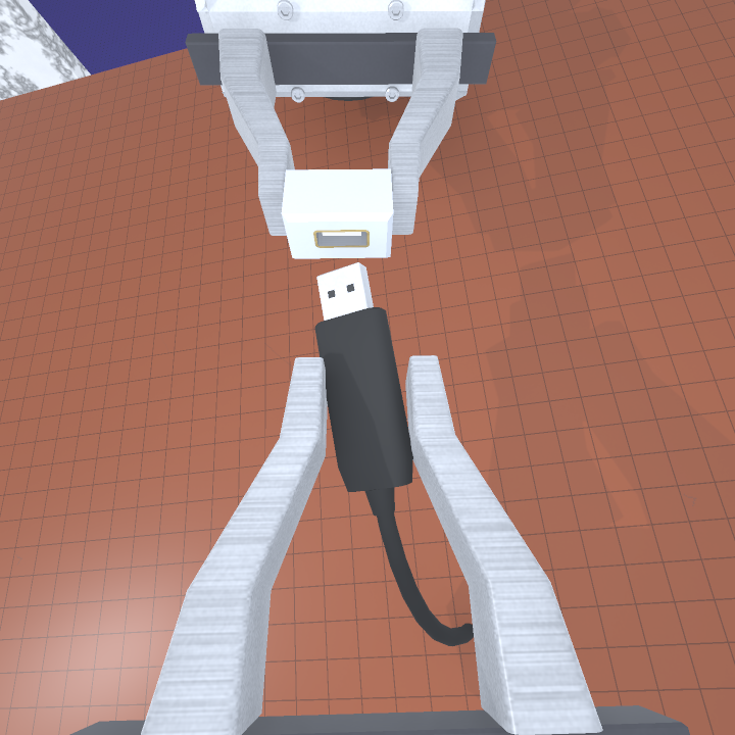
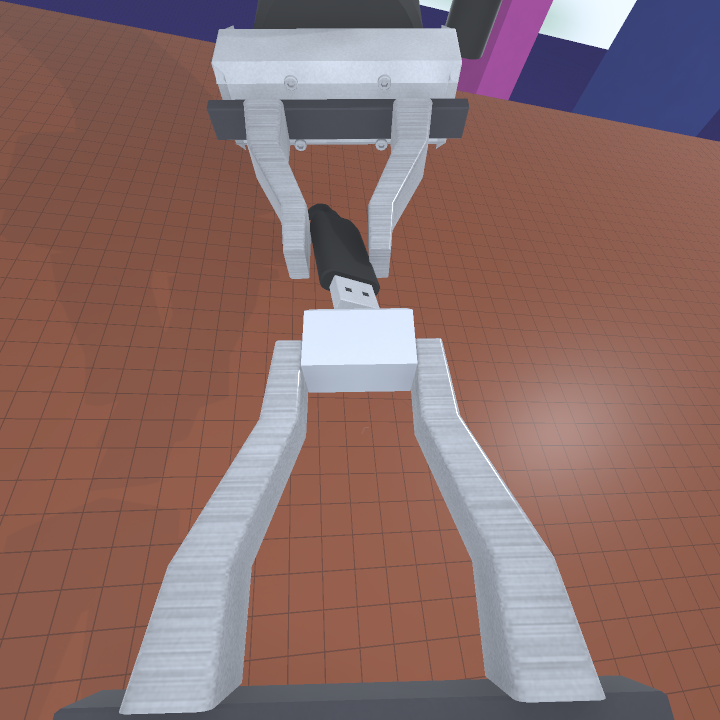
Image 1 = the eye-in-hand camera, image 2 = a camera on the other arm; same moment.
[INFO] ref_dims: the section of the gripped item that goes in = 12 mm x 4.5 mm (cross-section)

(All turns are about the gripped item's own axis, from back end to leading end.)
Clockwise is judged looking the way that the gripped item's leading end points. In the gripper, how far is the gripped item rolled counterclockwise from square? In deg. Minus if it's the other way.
24
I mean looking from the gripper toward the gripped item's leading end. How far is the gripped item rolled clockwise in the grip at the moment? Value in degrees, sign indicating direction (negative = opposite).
-24
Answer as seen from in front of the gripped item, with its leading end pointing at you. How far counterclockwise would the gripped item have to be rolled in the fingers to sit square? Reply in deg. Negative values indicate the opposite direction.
24
